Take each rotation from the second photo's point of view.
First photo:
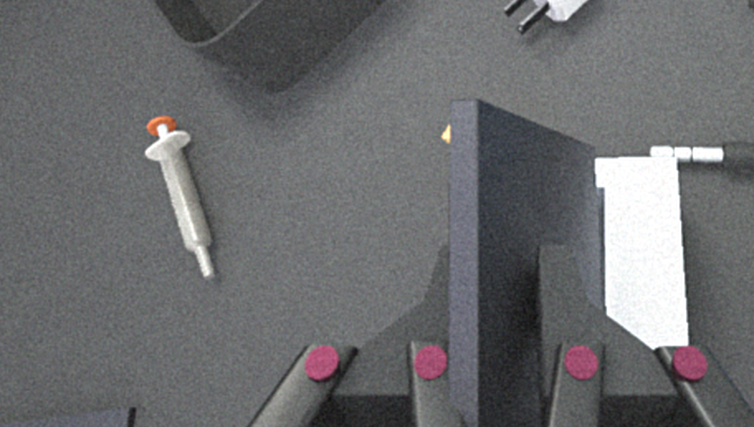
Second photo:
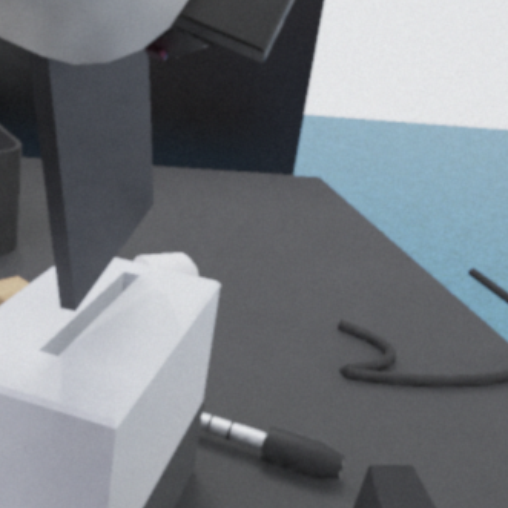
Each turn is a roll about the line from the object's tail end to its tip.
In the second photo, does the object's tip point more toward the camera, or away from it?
Away

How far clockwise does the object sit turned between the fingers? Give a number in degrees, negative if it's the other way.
-1
